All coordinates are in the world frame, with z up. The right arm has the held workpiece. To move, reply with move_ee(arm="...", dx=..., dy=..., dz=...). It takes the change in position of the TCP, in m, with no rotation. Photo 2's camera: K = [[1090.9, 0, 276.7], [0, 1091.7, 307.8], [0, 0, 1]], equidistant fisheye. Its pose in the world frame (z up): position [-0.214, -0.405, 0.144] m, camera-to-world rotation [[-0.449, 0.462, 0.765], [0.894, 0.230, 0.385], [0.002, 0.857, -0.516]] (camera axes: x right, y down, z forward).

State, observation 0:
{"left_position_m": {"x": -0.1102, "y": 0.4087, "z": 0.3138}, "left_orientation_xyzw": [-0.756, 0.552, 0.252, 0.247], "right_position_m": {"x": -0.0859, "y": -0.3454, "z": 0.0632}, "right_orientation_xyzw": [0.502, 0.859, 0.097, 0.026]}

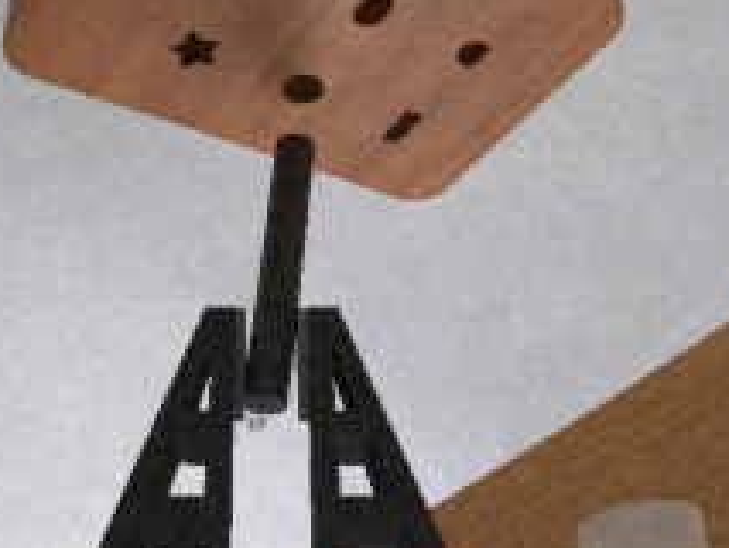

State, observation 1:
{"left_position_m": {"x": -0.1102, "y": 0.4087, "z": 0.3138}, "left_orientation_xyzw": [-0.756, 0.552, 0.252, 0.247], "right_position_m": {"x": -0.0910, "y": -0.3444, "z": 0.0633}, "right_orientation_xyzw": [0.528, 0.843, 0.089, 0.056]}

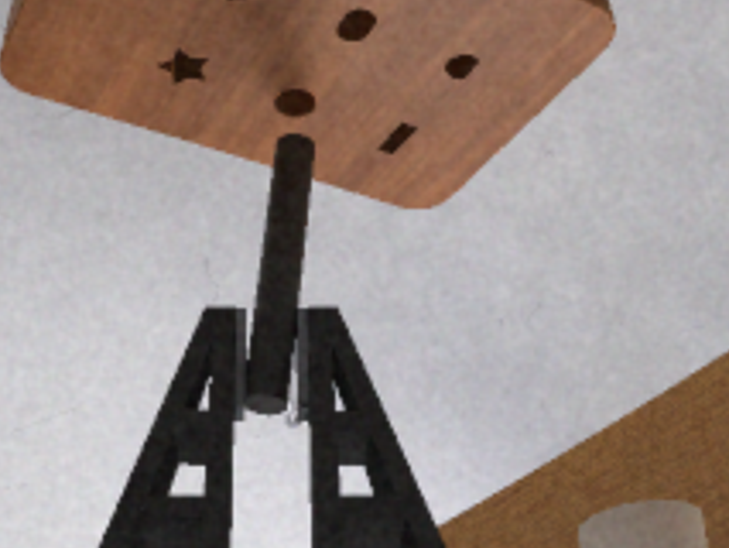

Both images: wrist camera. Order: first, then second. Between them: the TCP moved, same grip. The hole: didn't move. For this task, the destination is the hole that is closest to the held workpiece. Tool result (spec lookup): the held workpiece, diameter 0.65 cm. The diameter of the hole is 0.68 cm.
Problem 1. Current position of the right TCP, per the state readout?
{"x": -0.0910, "y": -0.3444, "z": 0.0633}
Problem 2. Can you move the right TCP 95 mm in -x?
move_ee(arm="right", dx=-0.0950, dy=0.0000, dz=0.0000)
